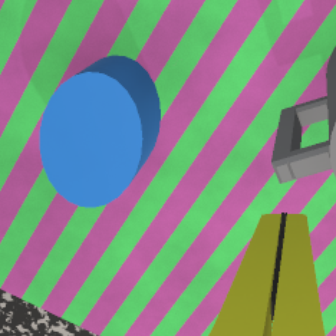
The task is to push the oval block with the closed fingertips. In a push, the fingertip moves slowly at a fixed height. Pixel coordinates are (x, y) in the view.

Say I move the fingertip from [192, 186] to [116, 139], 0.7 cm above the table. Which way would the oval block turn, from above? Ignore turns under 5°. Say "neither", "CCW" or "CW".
CW
